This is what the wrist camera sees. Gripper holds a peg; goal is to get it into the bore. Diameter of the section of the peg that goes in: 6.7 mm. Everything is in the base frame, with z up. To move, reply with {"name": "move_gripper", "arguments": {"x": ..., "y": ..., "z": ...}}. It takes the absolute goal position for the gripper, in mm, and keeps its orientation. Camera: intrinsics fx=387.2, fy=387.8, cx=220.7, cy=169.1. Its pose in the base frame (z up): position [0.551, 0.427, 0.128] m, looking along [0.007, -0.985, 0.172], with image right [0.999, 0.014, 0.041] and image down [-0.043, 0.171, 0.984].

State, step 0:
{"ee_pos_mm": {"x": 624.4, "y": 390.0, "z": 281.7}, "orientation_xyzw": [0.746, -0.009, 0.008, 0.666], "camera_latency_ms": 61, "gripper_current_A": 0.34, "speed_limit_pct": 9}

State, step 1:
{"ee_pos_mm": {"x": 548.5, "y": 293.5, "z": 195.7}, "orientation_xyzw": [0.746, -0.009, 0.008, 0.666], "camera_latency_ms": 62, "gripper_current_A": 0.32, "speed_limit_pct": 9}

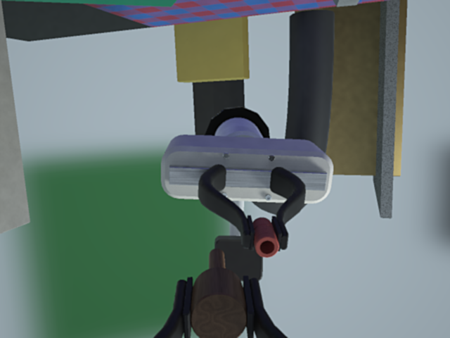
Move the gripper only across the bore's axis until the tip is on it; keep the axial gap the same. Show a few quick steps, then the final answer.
Now at {"x": 548.5, "y": 293.5, "z": 195.7}
Move by {"x": 24.1, "y": -0.4, "z": 3.6}
x: 548.5 + 24.1 = 572.6
y: 293.5 - 0.4 = 293.1
z: 195.7 + 3.6 = 199.3
Answer: {"name": "move_gripper", "arguments": {"x": 572.6, "y": 293.1, "z": 199.3}}
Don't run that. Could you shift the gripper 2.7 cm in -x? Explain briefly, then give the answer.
Now at {"x": 548.5, "y": 293.5, "z": 195.7}
Move by {"x": -27.0, "y": 0.0, "z": 0.0}
x: 548.5 - 27.0 = 521.5
y: 293.5 + 0.0 = 293.5
z: 195.7 + 0.0 = 195.7
Answer: {"name": "move_gripper", "arguments": {"x": 521.5, "y": 293.5, "z": 195.7}}
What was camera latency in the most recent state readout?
62 ms
